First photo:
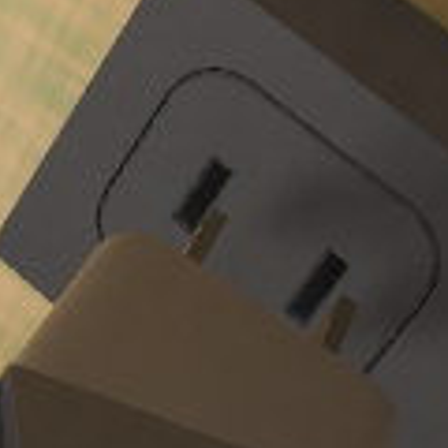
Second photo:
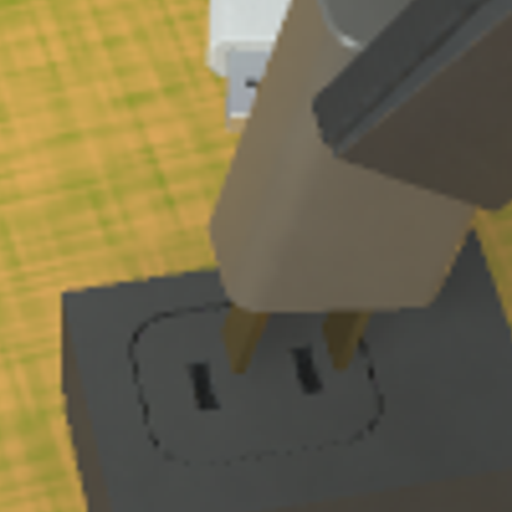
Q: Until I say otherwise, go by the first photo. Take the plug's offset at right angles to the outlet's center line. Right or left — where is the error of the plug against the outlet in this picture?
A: Right

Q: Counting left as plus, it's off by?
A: -3 mm

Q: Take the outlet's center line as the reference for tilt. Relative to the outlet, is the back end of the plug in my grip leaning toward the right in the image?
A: Yes

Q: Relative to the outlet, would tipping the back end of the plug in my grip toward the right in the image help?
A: No

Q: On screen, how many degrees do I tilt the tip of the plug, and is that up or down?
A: 6°, down

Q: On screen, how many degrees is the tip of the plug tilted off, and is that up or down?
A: 6°, up

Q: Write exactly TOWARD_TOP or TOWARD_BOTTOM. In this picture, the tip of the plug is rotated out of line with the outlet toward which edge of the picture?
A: TOWARD_TOP

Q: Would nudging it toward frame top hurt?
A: No

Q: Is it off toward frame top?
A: No

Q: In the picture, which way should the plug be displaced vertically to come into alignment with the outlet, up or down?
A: Up
